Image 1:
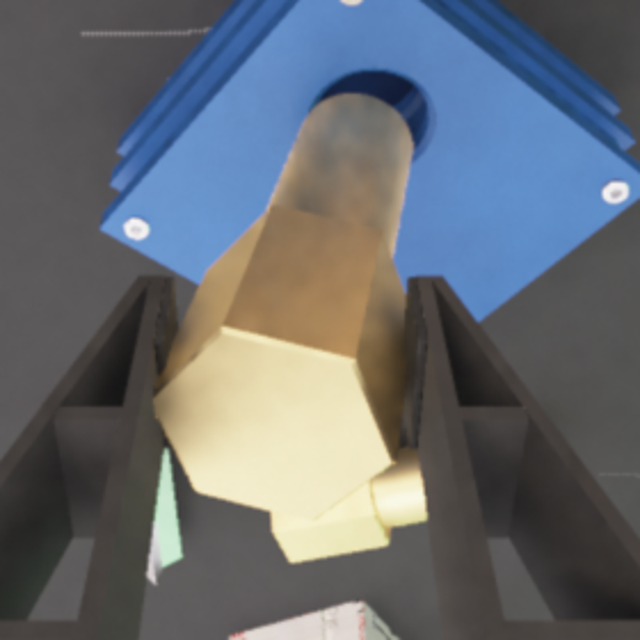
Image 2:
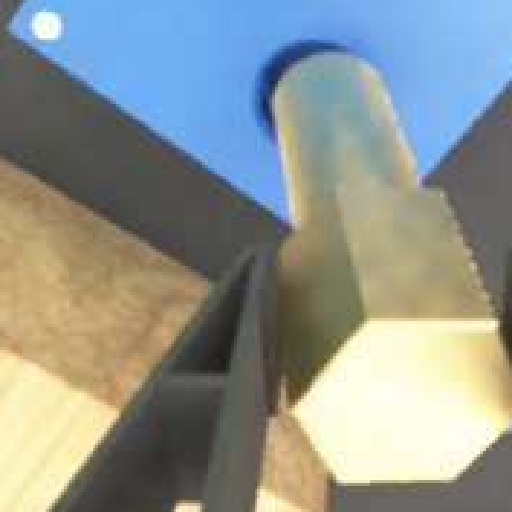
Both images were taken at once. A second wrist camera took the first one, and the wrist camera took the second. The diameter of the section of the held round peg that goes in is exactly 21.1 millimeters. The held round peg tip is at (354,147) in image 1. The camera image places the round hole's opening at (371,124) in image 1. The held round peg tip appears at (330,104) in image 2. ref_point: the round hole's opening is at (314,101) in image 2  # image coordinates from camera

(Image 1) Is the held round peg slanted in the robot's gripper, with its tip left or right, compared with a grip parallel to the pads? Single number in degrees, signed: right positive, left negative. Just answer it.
10
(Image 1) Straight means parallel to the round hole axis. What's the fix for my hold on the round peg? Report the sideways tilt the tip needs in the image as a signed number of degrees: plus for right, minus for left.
-9°
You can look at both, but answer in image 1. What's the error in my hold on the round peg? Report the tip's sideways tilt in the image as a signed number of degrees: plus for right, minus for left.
9°
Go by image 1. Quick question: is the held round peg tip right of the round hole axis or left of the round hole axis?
left
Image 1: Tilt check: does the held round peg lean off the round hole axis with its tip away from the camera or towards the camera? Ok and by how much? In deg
10° away
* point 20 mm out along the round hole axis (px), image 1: (378,189)
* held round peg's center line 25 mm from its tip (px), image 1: (335,213)
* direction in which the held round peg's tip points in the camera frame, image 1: [0.18, -0.52, 0.84]
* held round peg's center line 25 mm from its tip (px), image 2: (349,175)
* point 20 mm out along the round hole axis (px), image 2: (306,140)
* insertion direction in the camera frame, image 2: [0.00, -0.44, 0.90]
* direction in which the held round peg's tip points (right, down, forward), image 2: [-0.18, -0.57, 0.80]
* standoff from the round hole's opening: 5.3 mm
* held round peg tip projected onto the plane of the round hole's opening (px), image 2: (331,94)
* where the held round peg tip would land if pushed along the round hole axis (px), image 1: (353,131)
